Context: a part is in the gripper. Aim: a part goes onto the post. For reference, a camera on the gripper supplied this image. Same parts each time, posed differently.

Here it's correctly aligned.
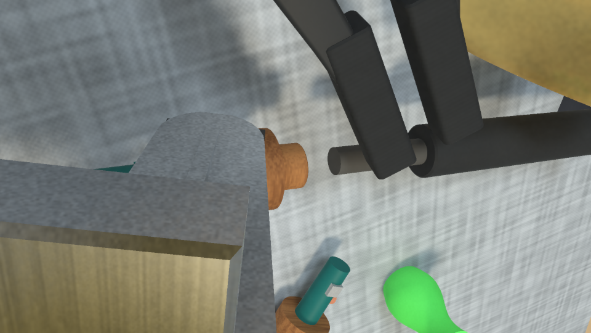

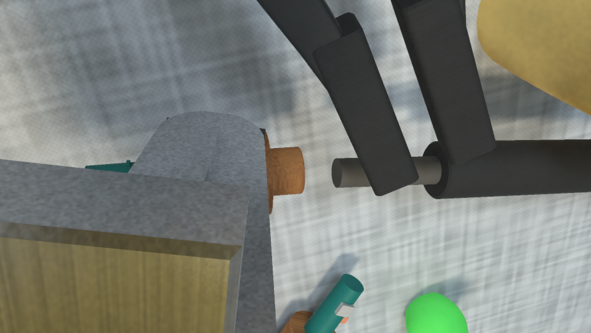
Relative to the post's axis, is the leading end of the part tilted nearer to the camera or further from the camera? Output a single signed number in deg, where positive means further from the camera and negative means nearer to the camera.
-6

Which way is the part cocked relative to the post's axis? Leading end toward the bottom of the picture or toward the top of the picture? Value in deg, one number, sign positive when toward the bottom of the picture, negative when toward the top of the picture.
-2

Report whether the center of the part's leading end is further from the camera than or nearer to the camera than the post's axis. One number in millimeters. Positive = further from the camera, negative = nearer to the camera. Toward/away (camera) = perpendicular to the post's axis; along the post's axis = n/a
1

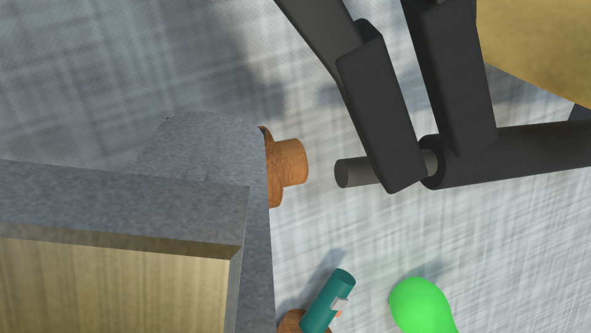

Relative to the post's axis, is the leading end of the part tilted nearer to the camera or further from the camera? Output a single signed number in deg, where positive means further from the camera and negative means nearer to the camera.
-5

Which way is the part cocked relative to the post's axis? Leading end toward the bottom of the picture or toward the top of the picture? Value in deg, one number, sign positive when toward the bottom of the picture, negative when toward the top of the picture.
-4

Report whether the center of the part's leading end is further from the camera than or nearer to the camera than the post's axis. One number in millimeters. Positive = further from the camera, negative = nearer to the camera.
4

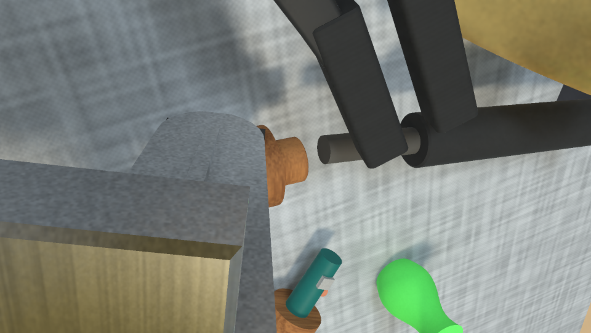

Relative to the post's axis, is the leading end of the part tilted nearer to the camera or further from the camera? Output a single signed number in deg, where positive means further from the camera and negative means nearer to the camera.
-2

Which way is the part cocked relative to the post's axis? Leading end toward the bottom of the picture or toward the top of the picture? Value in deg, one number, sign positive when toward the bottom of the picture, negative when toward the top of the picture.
-5

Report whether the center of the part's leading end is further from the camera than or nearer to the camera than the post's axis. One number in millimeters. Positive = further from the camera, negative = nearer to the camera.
3
